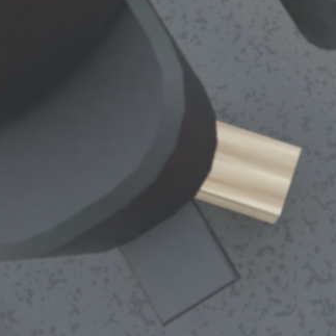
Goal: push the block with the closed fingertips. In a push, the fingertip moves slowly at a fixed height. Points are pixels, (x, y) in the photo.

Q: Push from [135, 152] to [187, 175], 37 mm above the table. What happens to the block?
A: It slides, and turns counterclockwise by about 15° (seen from above).
